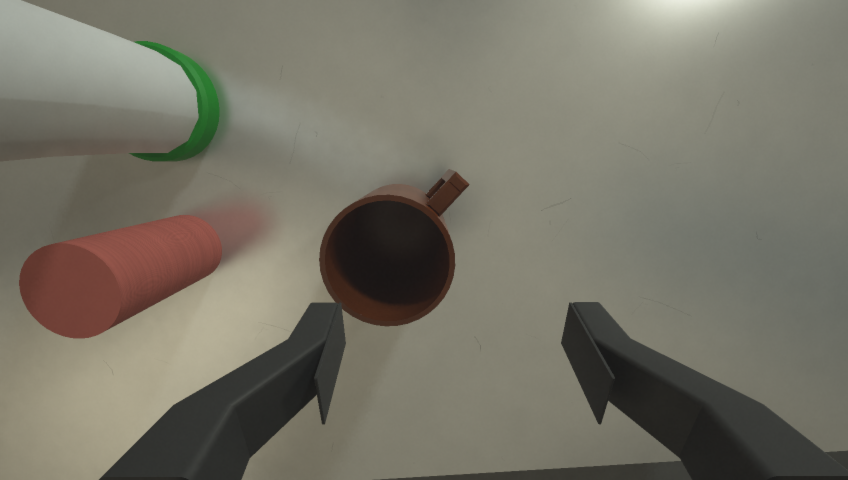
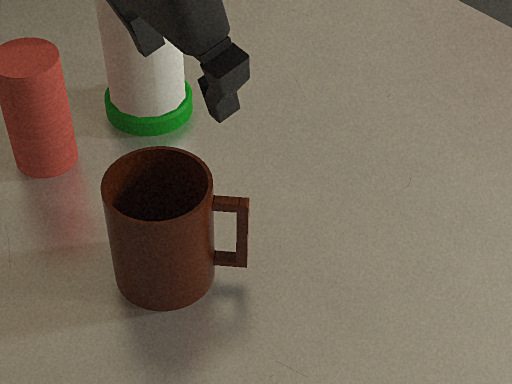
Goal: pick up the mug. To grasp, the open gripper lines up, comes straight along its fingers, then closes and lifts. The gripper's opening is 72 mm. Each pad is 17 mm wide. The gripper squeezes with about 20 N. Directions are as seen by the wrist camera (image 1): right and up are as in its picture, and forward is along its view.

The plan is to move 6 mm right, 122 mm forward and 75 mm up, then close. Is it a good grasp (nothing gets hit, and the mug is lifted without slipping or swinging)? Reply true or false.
false
